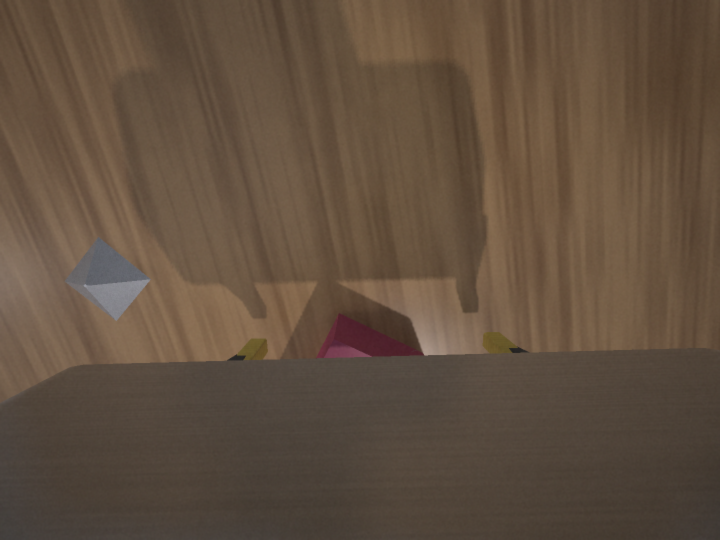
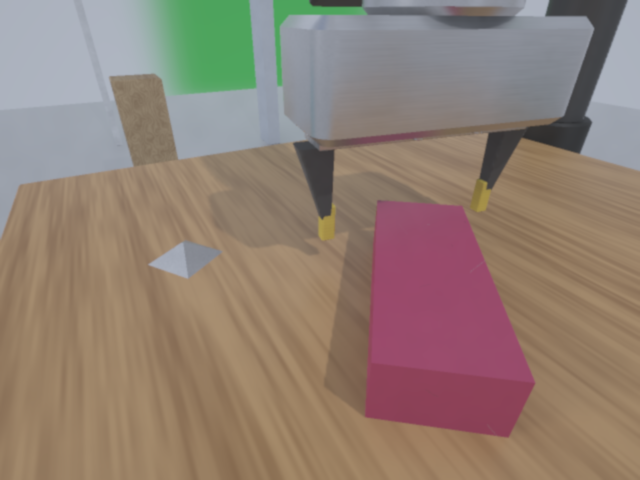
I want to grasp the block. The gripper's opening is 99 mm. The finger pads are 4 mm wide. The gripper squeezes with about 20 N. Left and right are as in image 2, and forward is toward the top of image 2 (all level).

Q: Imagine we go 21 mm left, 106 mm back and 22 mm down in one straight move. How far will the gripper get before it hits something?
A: About 80 mm
